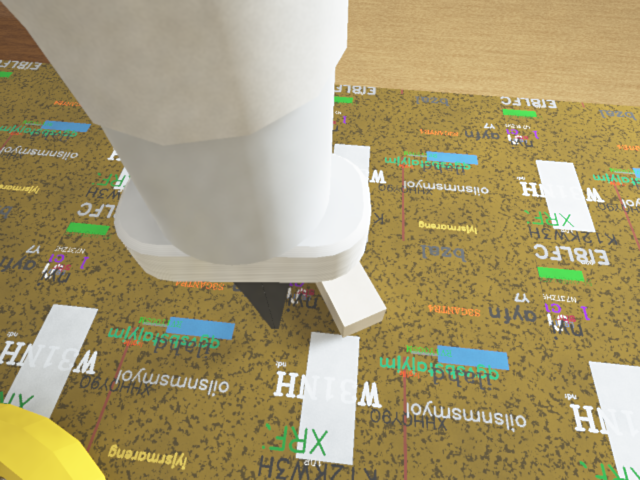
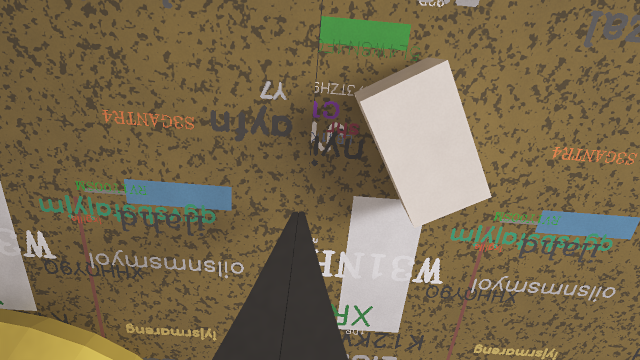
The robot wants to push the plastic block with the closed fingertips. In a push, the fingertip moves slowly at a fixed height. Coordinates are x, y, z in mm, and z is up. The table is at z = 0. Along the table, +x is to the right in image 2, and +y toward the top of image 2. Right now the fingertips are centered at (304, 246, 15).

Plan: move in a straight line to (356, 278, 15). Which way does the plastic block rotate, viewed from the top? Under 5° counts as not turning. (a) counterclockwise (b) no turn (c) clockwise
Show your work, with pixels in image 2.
The push goes from (298, 215) to (420, 146).
In image 2, it goes mostly right.
The center of mass is at (420, 143).
The push's line passes through the center of mass.
Pushing right, through the center of mass, slides it with almost no turn.
Answer: b
